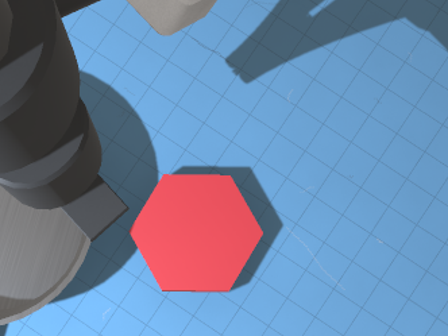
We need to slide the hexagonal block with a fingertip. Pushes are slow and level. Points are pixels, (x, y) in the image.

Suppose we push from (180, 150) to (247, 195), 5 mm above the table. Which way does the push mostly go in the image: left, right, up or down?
right

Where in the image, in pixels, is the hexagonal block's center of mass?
(196, 233)

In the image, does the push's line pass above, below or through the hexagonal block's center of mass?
Above it

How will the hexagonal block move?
It slides, and turns clockwise by about 25° (seen from above).
